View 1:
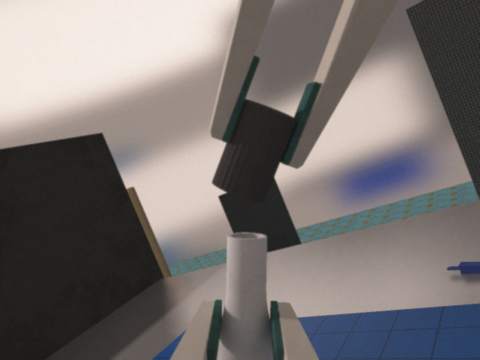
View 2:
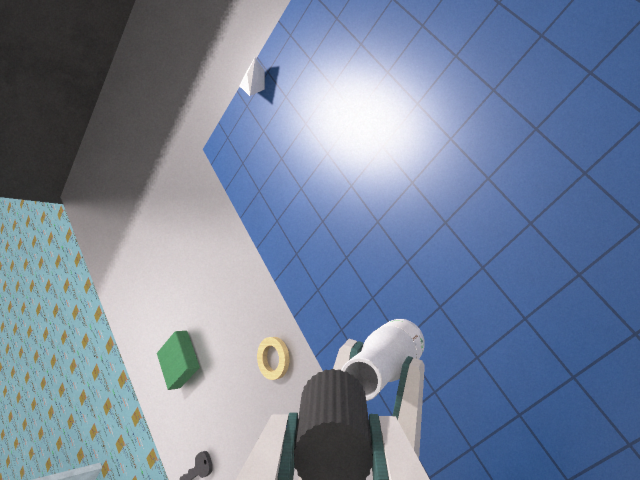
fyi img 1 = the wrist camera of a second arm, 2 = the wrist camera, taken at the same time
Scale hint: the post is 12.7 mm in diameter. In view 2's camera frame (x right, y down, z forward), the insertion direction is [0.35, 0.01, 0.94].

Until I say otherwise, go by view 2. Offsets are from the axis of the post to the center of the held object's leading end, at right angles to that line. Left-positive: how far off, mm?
4 mm
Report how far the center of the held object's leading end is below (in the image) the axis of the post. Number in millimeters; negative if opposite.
2
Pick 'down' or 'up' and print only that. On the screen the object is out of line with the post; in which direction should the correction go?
up
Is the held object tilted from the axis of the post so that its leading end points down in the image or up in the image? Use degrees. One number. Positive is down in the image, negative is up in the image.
-10
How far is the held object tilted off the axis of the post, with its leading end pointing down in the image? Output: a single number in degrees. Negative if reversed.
-10
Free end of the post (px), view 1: (247, 235)
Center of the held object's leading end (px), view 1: (238, 191)
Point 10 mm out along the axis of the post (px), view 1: (247, 204)
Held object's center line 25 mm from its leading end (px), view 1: (267, 115)
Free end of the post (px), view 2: (360, 379)
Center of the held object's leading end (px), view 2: (333, 399)
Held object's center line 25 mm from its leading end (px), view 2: (333, 453)
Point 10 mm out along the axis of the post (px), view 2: (350, 388)
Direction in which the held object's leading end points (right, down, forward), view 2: [0.03, -0.17, 0.99]
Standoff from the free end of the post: 14 mm
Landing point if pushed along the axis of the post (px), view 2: (348, 385)
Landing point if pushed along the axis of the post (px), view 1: (237, 237)
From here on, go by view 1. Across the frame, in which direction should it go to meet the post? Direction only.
right
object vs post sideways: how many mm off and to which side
3 mm, left
